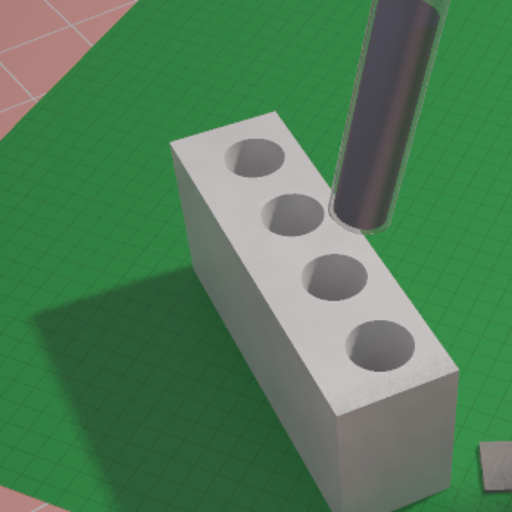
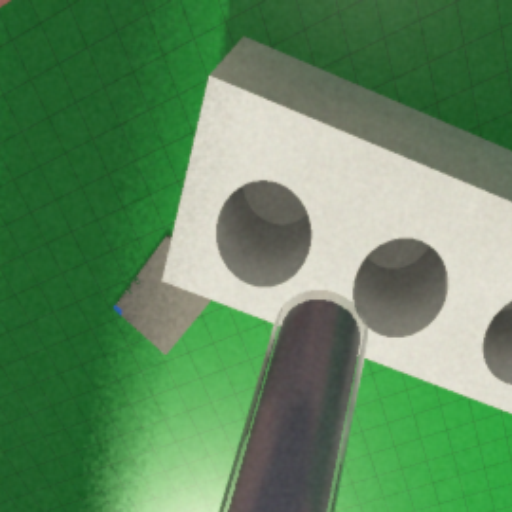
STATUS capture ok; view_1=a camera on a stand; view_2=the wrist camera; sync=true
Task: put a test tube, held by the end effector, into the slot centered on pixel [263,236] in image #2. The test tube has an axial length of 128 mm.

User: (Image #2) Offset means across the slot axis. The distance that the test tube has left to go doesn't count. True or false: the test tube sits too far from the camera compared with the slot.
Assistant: True

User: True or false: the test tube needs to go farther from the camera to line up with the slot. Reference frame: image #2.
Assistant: False

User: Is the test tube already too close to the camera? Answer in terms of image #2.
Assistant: No

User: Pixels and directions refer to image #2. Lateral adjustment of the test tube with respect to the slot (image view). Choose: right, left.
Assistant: Left

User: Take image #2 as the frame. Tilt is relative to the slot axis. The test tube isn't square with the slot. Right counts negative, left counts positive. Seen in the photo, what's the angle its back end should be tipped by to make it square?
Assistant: -2.3°

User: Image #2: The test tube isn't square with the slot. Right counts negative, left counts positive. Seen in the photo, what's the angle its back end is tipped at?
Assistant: 2.3°

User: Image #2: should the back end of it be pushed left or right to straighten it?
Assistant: right

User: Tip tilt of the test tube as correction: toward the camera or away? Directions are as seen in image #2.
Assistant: As correction, the tip should be tilted 13.6° away from the camera.

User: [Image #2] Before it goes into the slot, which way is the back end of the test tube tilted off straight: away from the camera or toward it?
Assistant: The back end is tilted 13.6° away from the camera.
